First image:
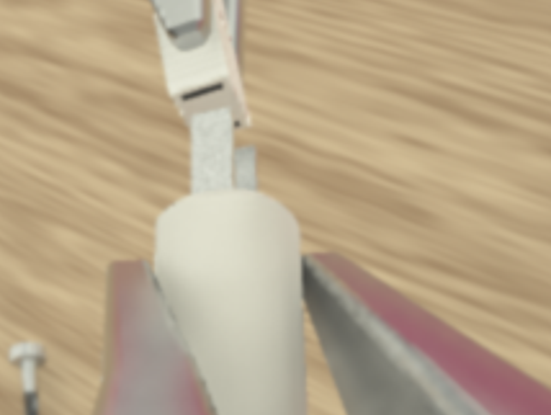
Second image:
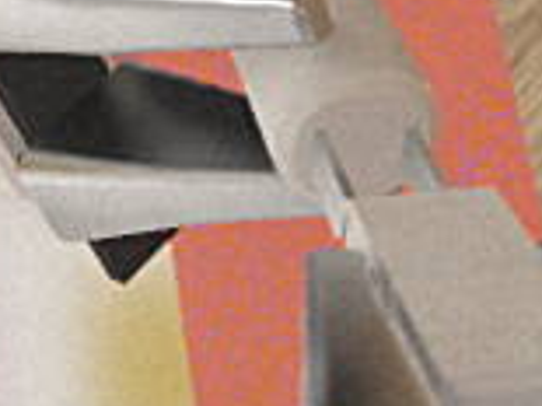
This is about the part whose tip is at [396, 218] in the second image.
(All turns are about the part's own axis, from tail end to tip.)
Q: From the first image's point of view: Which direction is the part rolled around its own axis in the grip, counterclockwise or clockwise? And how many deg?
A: Counterclockwise, 29 degrees
